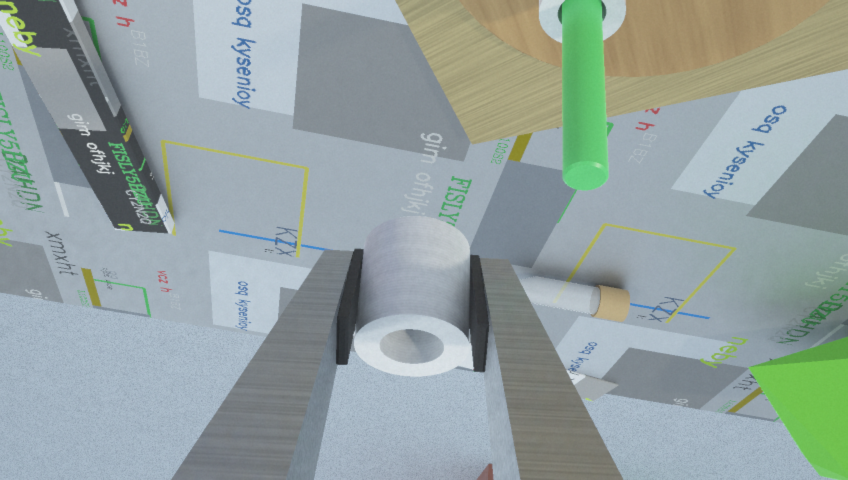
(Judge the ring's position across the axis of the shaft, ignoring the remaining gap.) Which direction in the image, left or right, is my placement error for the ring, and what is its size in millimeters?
Left, 29 mm
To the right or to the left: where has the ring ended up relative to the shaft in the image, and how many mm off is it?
To the left, 29 mm
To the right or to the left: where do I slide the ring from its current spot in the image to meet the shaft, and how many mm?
To the right, 29 mm
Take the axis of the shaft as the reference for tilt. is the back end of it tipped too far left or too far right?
right
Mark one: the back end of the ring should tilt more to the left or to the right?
left
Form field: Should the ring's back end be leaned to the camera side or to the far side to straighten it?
The back end should be leaned 5° to the far side.
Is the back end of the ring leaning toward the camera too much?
Yes
